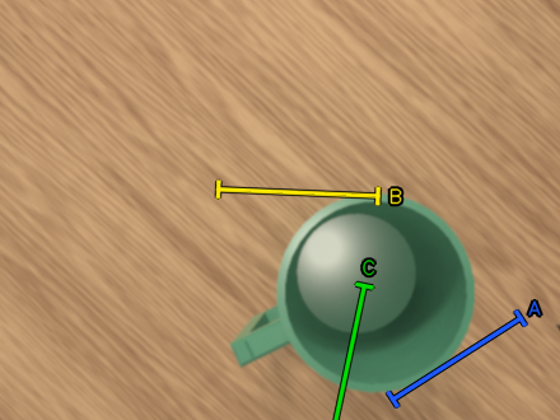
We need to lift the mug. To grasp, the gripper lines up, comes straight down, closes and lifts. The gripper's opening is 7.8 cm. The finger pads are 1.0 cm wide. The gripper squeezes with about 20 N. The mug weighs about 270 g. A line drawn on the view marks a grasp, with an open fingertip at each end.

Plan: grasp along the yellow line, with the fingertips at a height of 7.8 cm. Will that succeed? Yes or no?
No
